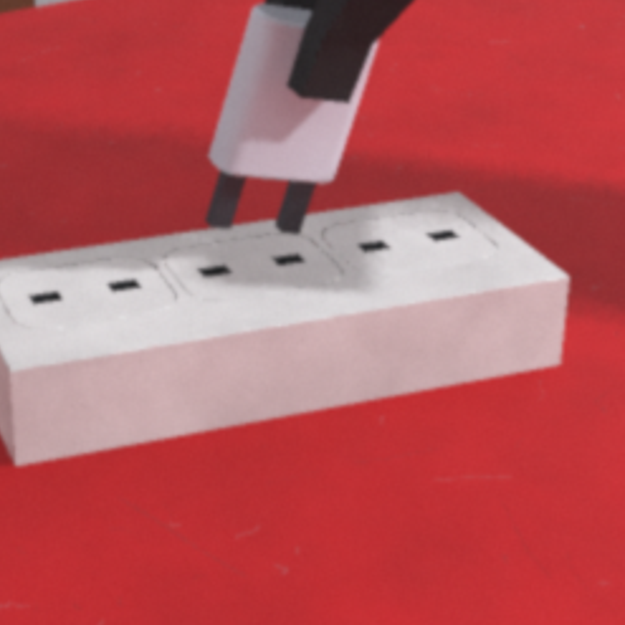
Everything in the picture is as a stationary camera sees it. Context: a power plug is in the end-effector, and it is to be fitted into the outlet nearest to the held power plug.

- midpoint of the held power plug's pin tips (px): (252, 228)
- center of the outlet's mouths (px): (251, 265)
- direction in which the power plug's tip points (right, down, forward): [-0.26, 0.87, 0.41]
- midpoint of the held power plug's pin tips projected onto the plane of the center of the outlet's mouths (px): (252, 265)

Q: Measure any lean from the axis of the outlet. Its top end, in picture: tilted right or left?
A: right

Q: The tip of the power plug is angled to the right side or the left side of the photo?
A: It is angled to the left side.

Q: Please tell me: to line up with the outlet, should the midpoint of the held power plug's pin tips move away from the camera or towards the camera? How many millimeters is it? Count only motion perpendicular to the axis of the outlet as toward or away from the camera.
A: away, 0.1 mm

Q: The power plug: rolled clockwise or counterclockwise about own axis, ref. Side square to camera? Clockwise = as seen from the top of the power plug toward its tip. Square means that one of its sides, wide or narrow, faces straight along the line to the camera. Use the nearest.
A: counterclockwise
